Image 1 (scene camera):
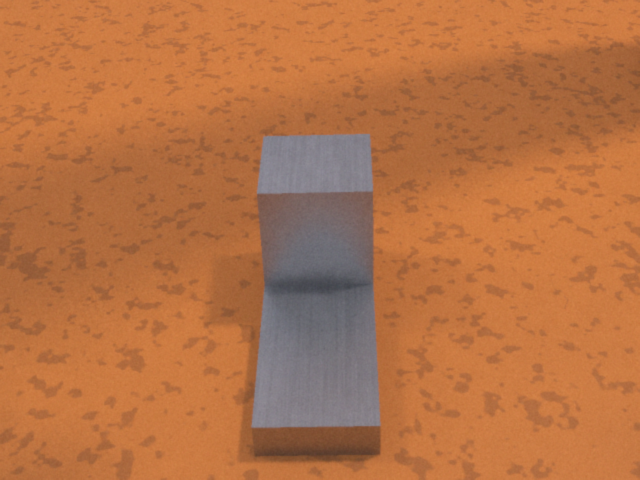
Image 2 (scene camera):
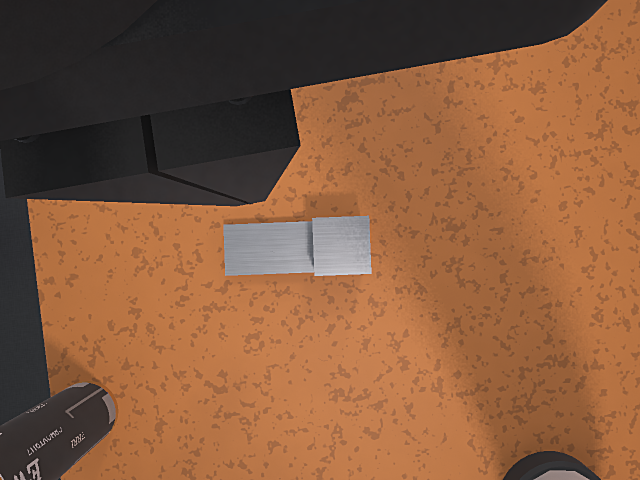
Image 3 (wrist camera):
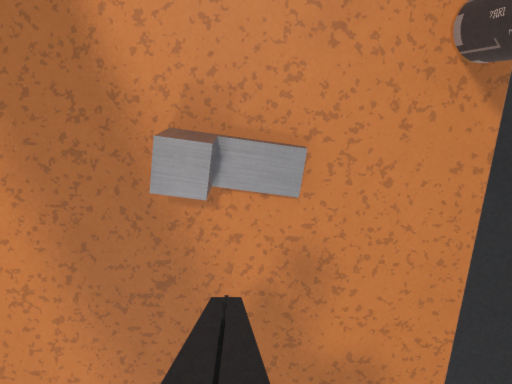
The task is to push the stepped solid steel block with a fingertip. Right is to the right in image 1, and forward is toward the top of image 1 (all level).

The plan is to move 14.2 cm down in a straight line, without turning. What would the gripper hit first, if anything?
Nothing
